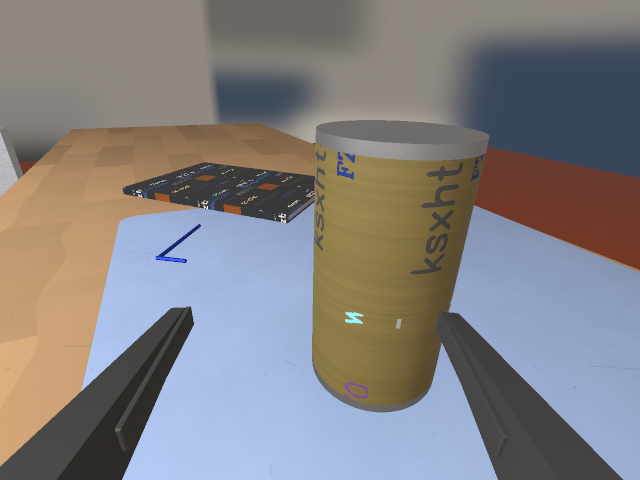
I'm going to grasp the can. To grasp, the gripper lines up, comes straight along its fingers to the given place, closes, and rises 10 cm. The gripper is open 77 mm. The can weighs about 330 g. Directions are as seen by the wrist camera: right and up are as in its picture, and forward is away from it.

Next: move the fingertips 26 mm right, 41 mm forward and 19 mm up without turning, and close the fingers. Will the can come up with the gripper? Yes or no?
Yes

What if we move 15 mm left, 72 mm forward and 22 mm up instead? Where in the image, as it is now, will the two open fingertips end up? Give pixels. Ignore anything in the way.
(216, 243) and (361, 246)

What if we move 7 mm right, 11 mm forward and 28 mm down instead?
(224, 389) and (444, 392)

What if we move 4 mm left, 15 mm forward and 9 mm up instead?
(197, 281) and (411, 285)

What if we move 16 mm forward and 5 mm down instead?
(209, 320) and (421, 324)

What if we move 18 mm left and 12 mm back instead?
(112, 324) and (387, 329)

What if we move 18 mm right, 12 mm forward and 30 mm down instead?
(256, 392) and (475, 396)

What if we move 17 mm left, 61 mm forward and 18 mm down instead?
(206, 323) and (361, 326)
